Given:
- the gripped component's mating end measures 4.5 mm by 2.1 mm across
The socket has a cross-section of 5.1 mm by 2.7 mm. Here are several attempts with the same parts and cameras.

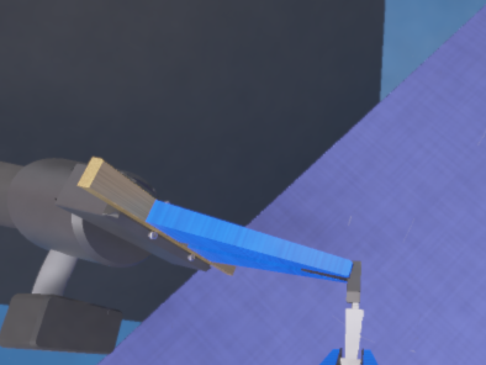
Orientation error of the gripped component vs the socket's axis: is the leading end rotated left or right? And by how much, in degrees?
2° right
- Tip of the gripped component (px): (355, 302)

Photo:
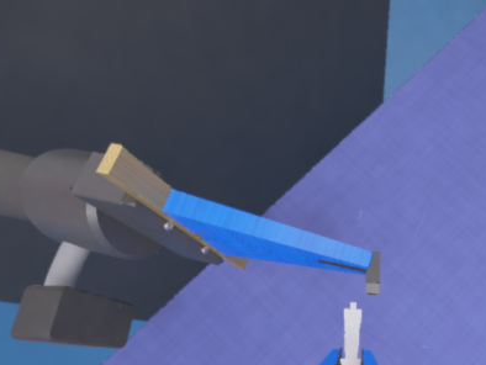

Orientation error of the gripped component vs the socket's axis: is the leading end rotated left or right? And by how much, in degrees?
0°
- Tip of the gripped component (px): (353, 302)
